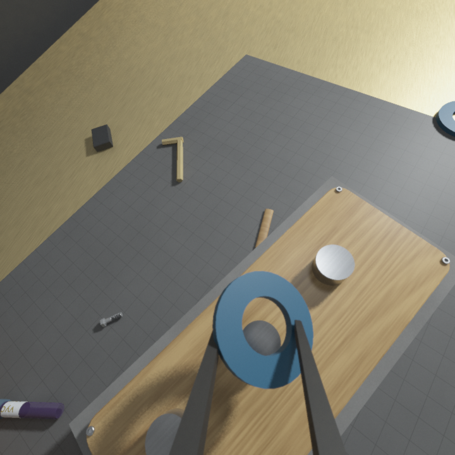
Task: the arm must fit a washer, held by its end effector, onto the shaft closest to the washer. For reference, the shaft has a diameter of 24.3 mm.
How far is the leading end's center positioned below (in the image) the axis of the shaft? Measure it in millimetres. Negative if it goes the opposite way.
-6.4
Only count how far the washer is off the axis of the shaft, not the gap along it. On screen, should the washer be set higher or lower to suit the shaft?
lower
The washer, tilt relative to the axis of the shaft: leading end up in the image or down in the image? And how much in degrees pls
Up, 2°
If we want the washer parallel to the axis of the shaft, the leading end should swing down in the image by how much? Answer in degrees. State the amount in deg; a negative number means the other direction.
2
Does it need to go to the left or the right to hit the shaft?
left
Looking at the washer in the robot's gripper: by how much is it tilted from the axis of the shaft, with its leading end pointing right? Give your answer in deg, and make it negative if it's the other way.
-27
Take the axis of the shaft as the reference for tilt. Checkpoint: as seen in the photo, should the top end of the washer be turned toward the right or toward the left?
left
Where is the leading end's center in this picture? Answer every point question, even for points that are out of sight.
(262, 325)
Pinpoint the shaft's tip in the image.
(260, 341)
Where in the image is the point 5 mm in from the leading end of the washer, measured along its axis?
(267, 324)
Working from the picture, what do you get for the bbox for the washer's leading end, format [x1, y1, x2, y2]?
[212, 273, 307, 386]
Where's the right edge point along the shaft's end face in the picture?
(280, 341)
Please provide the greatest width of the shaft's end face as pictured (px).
45 px
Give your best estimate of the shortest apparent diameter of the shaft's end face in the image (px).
41 px
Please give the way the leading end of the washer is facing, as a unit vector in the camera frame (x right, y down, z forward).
[-0.36, 0.39, 0.85]
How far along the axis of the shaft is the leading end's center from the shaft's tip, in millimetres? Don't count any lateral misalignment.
Hard to tell from nearly end-on: about 16 to 34 mm. A look from the side would settle it.
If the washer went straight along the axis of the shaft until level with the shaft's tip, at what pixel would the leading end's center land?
(261, 330)
